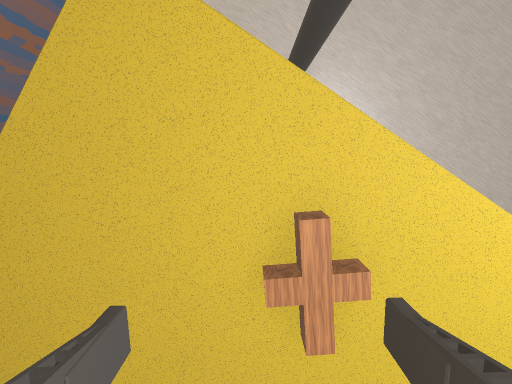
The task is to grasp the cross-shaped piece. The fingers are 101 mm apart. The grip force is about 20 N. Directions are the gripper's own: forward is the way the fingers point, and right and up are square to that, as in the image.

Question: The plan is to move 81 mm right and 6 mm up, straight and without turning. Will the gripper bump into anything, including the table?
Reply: No

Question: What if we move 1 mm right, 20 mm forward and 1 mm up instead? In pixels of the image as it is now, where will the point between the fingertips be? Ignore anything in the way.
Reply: [258, 296]

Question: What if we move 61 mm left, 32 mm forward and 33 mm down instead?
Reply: [144, 345]

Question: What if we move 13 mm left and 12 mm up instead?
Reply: [222, 297]

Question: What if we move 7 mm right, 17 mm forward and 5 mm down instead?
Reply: [271, 310]

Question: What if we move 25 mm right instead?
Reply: [319, 322]

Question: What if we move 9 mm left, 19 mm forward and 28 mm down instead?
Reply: [239, 353]

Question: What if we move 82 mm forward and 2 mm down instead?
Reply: [255, 252]

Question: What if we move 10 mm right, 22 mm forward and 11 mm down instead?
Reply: [278, 315]
